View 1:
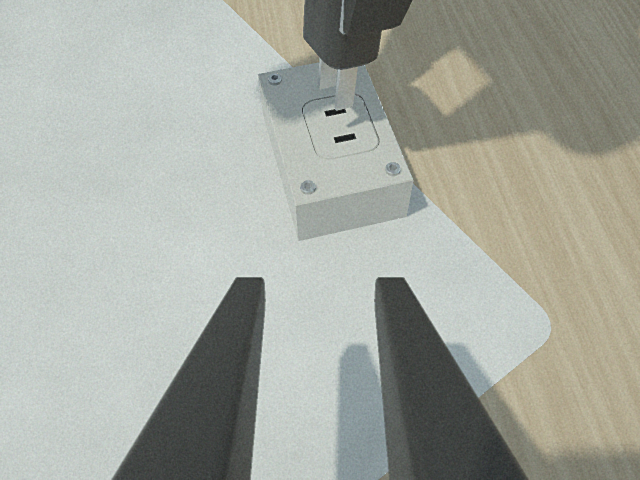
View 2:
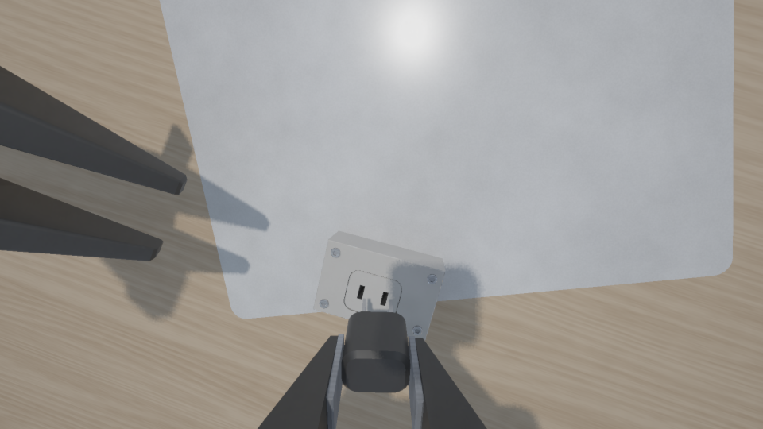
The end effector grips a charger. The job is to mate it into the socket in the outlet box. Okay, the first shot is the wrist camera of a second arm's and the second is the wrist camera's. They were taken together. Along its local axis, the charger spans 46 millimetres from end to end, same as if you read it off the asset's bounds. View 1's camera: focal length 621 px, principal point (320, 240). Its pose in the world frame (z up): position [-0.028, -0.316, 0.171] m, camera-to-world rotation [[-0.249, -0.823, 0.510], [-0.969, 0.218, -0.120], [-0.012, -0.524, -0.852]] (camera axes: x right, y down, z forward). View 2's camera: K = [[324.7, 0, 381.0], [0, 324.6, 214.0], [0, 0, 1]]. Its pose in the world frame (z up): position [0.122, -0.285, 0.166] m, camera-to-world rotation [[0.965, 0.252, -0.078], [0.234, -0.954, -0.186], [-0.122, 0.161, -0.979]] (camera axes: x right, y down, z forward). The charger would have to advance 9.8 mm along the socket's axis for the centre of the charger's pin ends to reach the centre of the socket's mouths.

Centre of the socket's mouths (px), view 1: (340, 124)
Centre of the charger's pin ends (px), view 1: (334, 97)
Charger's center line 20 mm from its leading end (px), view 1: (339, 45)
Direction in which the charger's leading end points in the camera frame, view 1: [-0.06, 0.66, 0.75]
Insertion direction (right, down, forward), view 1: [0.01, 0.52, 0.85]
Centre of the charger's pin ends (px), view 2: (377, 303)
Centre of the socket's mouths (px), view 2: (372, 295)
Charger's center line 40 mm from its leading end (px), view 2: (375, 364)
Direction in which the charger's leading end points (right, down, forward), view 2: [0.00, -0.31, 0.95]
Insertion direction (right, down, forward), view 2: [0.12, -0.16, 0.98]
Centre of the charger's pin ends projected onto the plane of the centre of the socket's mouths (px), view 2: (379, 295)
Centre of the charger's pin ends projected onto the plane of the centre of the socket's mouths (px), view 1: (334, 117)
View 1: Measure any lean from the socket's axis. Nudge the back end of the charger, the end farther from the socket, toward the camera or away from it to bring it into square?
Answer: Toward the camera
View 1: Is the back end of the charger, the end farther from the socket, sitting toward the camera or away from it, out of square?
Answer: Away from it
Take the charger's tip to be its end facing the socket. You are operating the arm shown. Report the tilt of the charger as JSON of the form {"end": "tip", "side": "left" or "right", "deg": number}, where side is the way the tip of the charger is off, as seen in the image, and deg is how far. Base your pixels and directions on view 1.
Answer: {"end": "tip", "side": "left", "deg": 4}
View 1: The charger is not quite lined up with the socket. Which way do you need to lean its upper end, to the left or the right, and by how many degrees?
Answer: To the left, 4°
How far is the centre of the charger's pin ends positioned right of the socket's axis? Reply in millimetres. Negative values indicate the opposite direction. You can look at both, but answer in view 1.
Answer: -2
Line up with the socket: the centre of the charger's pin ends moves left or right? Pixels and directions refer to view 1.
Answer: Right
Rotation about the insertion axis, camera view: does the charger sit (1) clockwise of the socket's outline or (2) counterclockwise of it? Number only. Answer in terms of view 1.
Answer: 2
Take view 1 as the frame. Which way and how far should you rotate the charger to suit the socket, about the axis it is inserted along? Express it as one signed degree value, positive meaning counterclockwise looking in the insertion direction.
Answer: -12°
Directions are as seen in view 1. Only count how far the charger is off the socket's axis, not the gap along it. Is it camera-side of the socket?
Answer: No.
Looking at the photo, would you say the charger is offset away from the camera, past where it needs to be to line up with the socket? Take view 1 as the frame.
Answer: Yes
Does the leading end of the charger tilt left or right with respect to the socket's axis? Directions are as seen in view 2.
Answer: Left
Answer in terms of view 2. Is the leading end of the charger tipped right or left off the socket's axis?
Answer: Left
